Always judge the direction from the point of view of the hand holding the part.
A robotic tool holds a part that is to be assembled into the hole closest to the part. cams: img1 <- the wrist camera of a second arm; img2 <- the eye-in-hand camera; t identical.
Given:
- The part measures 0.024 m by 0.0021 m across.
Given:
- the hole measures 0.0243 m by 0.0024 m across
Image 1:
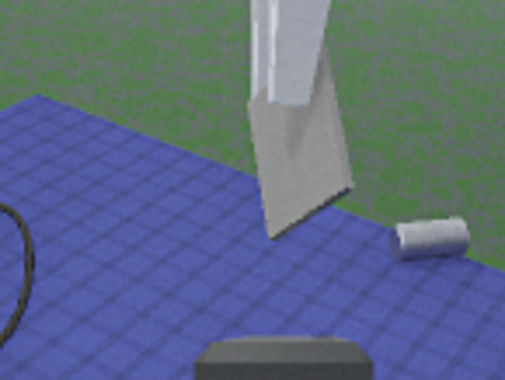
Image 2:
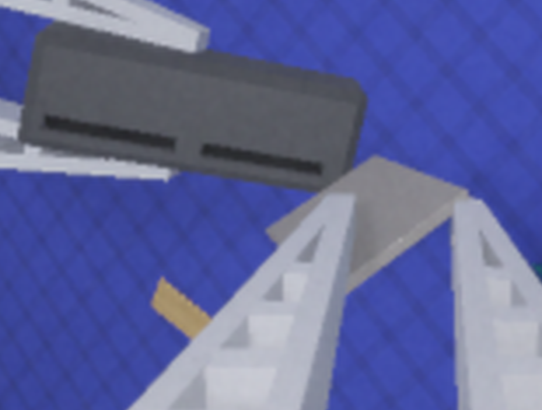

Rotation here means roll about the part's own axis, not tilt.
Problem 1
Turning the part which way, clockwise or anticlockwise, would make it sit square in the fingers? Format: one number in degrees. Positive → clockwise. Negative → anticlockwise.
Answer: 29
